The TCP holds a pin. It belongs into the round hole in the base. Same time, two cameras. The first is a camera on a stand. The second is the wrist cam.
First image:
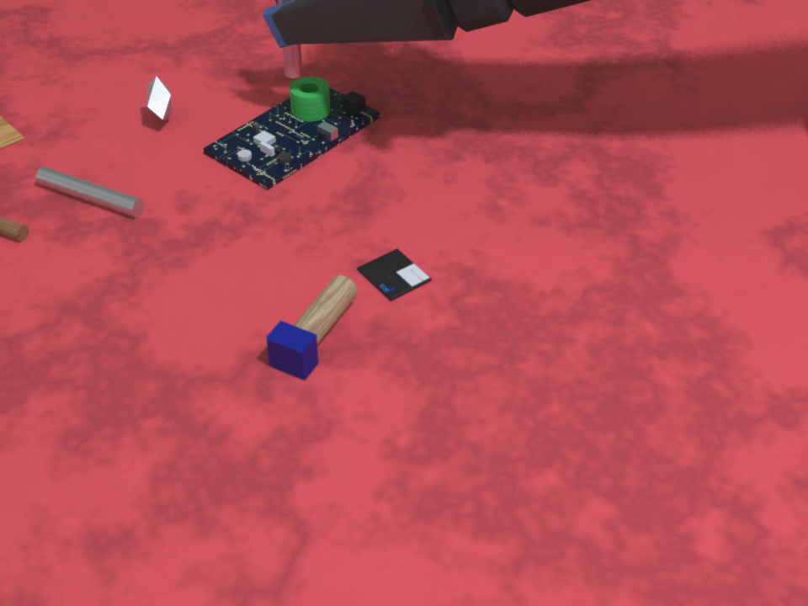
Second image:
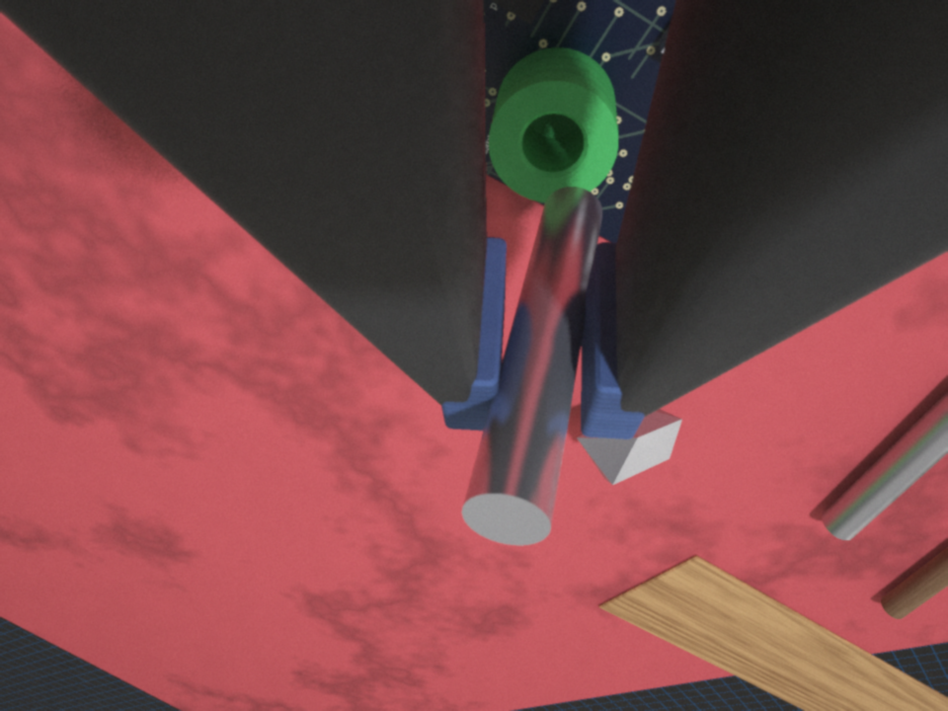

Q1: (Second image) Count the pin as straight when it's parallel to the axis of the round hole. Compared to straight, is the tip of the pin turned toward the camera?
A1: Yes
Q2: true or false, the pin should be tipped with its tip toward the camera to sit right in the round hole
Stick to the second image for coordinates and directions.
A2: false
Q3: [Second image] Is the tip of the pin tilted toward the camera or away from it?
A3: toward
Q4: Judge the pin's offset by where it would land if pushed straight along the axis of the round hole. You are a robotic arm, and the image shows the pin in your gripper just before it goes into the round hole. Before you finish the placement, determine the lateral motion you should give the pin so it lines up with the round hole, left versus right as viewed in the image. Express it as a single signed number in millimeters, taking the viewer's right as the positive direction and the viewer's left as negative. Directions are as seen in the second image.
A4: -4 mm
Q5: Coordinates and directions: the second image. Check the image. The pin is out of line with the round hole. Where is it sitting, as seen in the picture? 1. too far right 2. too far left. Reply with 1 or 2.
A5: 1
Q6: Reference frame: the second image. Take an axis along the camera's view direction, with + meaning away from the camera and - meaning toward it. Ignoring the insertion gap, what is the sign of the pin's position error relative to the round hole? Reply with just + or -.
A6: +
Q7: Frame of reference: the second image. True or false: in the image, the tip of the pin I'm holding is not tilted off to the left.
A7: True
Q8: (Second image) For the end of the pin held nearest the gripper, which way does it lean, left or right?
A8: left
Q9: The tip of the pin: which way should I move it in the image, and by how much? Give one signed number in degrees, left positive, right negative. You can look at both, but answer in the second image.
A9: 6°
